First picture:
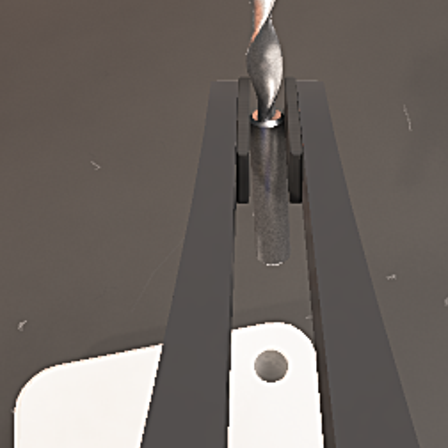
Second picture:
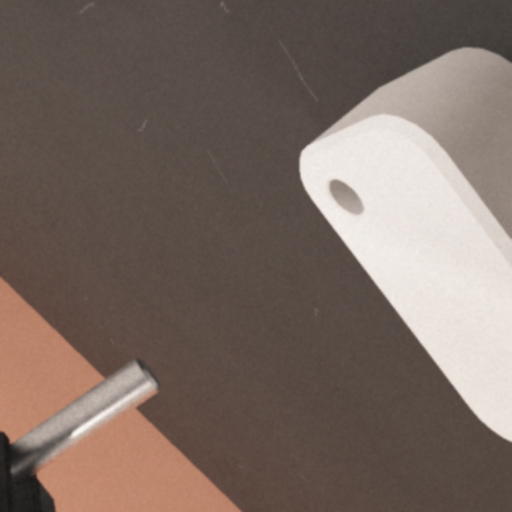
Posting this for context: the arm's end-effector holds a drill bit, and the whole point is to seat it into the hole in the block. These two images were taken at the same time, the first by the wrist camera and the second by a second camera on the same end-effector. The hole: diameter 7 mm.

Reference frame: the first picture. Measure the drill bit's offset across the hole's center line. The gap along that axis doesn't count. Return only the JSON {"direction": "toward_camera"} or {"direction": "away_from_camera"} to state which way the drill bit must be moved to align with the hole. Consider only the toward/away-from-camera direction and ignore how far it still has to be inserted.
{"direction": "away_from_camera"}
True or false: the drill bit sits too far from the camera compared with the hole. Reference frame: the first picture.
False
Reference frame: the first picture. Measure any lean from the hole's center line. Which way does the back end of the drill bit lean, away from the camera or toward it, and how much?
Away from the camera, 19 degrees.
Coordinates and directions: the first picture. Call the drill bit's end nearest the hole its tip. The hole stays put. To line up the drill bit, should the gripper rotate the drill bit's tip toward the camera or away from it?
Rotate the tip 19° away from the camera.
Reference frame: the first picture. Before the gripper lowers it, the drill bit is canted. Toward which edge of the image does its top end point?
Left
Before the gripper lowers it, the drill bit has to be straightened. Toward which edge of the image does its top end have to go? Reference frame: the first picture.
Right
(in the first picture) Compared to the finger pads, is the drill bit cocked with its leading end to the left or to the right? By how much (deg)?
3 degrees right
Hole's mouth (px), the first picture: [271, 365]
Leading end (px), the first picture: [273, 256]
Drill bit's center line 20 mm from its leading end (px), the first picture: [268, 153]
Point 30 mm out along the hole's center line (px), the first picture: [273, 279]
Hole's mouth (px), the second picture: [344, 198]
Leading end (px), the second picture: [150, 372]
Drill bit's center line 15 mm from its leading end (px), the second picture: [68, 428]
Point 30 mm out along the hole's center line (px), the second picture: [199, 318]
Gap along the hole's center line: 41.8 mm
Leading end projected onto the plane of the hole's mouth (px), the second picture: [359, 199]
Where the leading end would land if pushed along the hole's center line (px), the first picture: [270, 381]
